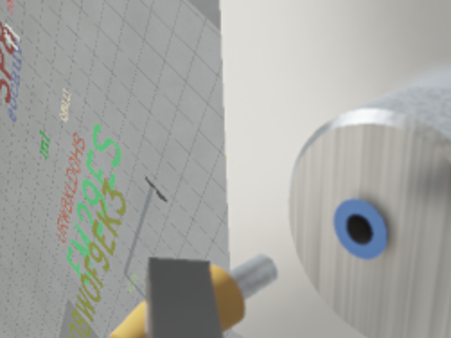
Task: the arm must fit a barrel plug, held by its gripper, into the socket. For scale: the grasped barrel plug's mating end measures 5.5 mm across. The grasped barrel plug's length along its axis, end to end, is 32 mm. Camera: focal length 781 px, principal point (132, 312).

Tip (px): (269, 266)

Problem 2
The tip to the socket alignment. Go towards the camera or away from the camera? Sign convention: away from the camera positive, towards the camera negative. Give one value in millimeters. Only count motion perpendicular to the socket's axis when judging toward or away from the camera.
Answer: -2.9

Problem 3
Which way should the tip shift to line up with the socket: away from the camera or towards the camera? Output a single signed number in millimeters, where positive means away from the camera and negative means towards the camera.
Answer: -2.9
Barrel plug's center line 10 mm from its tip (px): (226, 292)
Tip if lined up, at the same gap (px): (285, 271)
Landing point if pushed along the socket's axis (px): (343, 225)
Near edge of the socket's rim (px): (370, 223)
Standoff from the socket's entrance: 19.3 mm
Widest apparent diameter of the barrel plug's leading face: 22 px
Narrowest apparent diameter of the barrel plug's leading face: 14 px
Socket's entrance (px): (359, 229)
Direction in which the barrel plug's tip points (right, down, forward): [0.78, -0.45, 0.44]

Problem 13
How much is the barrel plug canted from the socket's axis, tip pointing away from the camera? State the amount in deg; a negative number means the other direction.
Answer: -2
